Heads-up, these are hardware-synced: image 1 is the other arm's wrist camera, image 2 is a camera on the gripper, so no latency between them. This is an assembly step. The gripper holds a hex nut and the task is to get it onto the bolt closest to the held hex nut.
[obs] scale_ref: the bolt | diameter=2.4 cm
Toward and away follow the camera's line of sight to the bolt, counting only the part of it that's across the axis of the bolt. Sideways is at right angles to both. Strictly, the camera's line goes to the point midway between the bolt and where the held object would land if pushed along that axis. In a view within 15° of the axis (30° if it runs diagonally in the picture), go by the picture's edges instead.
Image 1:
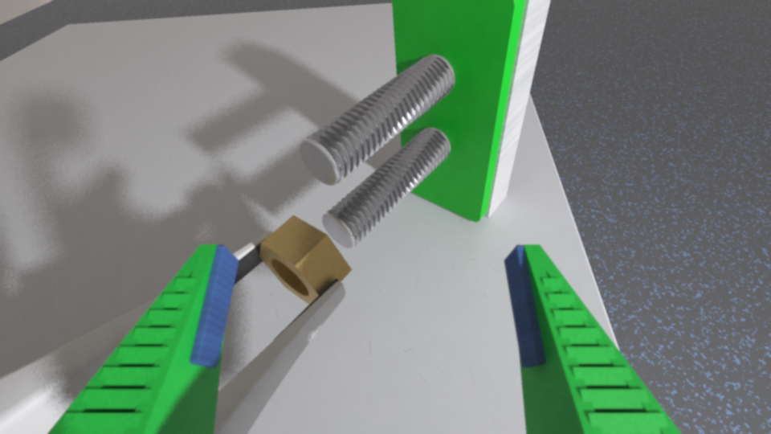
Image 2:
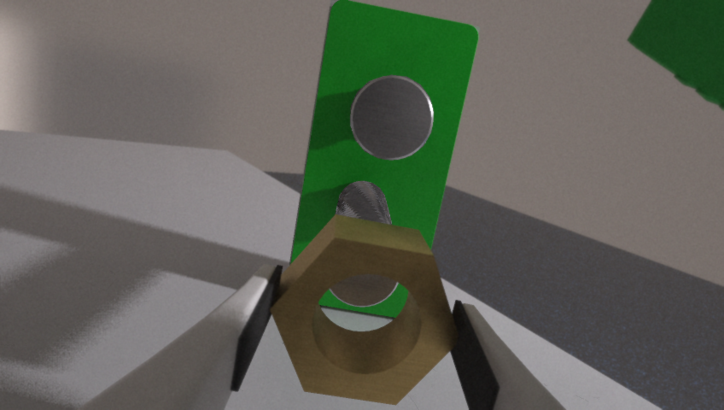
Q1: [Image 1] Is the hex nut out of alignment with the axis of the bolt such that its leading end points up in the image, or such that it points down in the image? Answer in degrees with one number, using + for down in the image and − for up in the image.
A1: -2
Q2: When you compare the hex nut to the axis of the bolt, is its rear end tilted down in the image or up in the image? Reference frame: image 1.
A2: Down
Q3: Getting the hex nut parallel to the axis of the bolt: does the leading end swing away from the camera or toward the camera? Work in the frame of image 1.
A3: Toward
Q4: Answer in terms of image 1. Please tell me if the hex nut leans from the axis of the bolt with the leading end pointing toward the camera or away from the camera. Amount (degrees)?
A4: 2° away
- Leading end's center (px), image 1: x=318, y=248
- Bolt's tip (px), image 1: x=337, y=232
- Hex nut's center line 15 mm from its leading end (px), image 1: x=297, y=269
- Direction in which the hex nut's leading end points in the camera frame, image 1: [0.59, -0.63, 0.51]
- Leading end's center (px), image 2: x=362, y=289
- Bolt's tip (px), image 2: x=362, y=272
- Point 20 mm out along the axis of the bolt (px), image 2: x=362, y=299
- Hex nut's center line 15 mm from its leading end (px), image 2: x=365, y=314
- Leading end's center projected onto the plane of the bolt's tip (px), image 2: x=362, y=271
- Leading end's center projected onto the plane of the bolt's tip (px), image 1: x=337, y=232
